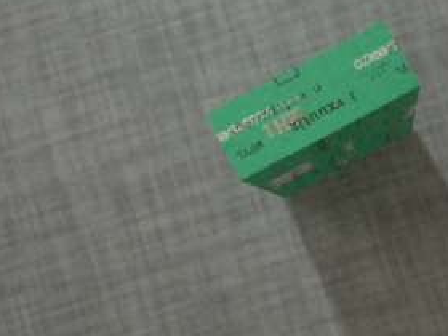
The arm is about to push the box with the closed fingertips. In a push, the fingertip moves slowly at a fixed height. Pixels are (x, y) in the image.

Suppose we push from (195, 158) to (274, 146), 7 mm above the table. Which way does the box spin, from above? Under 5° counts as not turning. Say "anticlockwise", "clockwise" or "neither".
neither
